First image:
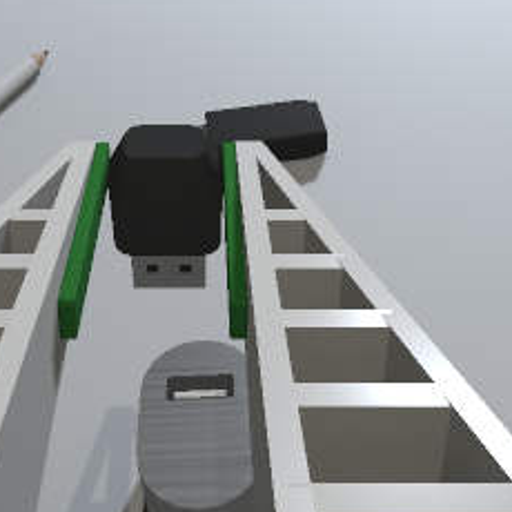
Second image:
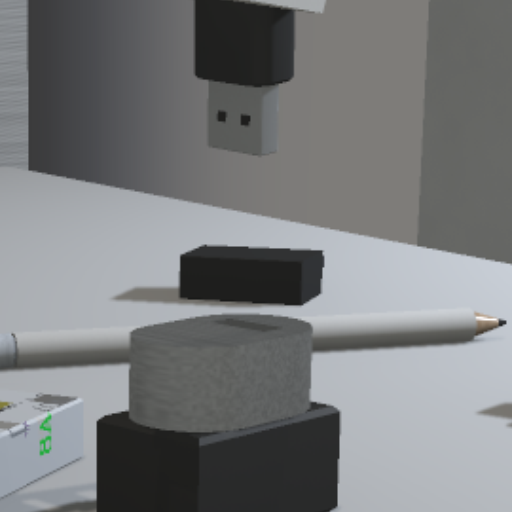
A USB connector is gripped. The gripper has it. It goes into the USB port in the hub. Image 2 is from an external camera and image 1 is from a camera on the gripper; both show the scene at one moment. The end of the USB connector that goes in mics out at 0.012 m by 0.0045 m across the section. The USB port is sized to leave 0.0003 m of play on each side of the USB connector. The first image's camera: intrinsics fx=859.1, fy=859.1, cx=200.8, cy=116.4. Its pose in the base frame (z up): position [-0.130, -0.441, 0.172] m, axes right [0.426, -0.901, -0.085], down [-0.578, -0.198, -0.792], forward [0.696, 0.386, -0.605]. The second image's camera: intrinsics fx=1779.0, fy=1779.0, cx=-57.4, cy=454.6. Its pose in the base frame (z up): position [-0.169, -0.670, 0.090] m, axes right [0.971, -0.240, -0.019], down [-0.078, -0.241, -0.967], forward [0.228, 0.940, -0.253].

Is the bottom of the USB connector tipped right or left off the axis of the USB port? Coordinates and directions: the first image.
left

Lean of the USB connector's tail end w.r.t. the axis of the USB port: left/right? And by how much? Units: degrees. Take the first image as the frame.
right, 4°

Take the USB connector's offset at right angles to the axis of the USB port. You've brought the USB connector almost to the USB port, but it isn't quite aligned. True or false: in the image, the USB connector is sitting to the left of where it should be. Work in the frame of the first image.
True

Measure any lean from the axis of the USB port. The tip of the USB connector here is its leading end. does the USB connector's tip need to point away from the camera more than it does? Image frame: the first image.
no

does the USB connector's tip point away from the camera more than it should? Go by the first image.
yes

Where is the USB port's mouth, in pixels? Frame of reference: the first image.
(200, 387)

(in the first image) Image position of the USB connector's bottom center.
(170, 278)

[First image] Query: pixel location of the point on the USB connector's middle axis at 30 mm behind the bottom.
(164, 154)

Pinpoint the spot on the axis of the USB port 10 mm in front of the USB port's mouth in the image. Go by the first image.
(195, 353)

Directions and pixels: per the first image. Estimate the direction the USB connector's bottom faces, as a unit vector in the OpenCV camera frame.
[0.00, 0.72, 0.69]

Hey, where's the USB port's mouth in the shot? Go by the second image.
(246, 324)

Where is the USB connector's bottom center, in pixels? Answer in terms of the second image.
(242, 149)

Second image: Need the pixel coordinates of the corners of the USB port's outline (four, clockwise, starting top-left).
(208, 322), (229, 318), (284, 327), (264, 331)

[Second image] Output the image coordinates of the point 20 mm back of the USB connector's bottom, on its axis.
(243, 29)

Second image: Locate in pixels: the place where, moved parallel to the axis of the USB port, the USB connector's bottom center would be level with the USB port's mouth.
(238, 322)

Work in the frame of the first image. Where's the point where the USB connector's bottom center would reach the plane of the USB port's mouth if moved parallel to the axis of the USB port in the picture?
(186, 384)

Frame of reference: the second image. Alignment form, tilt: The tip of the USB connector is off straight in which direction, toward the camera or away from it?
The tip is off straight by 8° away from the camera.

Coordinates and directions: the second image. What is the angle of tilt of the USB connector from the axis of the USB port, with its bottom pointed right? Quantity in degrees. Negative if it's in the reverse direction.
+1
